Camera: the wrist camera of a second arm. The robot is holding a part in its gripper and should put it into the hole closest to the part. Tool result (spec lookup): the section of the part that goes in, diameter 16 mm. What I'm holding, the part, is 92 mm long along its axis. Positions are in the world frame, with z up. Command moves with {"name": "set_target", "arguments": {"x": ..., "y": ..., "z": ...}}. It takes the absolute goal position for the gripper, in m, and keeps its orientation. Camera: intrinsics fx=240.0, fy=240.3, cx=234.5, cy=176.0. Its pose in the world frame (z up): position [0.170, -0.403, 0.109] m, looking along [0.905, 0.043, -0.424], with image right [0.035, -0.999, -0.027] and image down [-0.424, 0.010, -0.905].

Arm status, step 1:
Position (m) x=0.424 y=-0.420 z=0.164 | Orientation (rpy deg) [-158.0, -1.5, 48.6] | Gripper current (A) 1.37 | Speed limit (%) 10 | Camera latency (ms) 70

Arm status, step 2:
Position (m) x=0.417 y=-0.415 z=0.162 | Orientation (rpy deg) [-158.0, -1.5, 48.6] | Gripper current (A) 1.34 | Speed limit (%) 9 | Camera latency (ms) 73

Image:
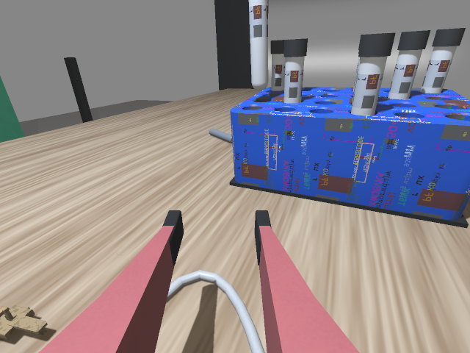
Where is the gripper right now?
x=0.417 y=-0.415 z=0.162
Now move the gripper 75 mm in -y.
{"name": "set_target", "arguments": {"x": 0.417, "y": -0.490, "z": 0.162}}
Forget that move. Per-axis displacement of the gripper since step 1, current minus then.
x=-0.007 y=0.005 z=-0.002
